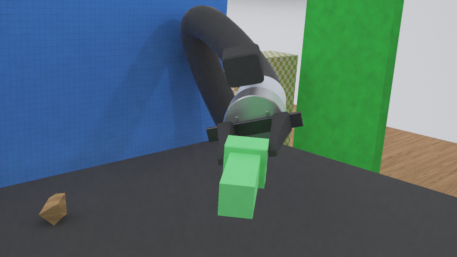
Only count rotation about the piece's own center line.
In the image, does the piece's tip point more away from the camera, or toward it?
Toward
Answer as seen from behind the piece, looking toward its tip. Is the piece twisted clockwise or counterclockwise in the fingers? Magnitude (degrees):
Counterclockwise, 16°
